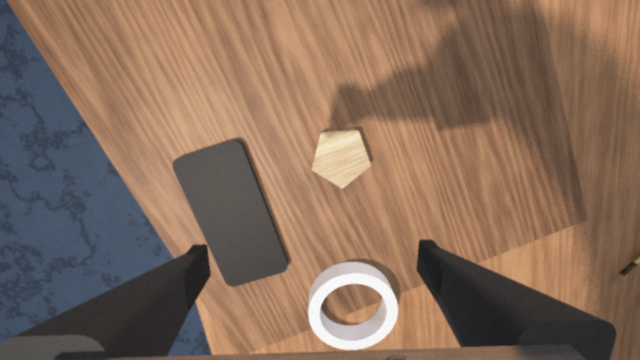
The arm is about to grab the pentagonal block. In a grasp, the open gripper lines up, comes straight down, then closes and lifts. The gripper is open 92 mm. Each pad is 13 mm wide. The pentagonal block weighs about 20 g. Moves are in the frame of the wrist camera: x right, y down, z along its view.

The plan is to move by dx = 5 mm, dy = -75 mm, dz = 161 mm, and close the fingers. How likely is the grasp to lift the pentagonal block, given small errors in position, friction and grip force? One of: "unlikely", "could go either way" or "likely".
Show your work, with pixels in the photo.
Open fingertips: (276, 139) and (367, 138)
Their height above the table: 7 mm
Way in: clear.
The fingers overlap it by 7 mm from their tips.
Width at the pads: 43 mm
Once gripped, the pads press on it about 20° from head-on.
Weight: about 20 g
Center of mass: (340, 156), 18 mm horizontally from the middle of where it's gripped
The pads can hold that.
Answer: likely
